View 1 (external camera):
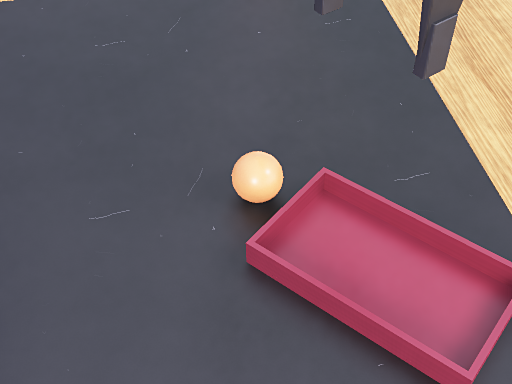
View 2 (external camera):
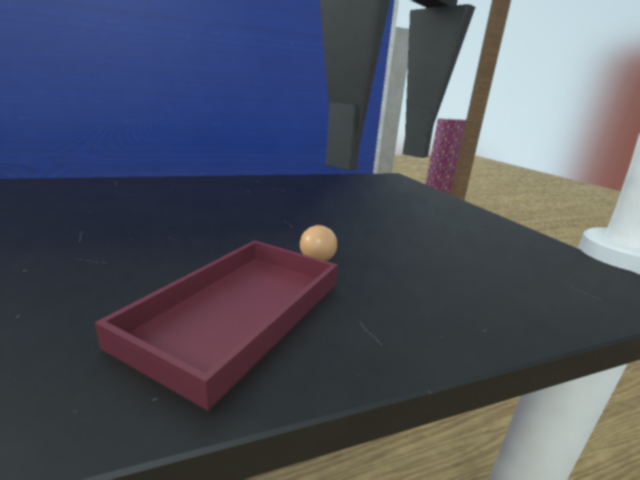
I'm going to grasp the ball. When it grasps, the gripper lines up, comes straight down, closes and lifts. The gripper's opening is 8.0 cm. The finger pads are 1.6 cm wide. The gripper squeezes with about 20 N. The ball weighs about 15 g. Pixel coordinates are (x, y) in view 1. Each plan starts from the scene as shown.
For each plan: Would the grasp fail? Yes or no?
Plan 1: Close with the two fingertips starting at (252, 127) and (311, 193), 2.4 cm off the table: Yes
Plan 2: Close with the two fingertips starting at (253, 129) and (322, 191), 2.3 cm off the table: Yes
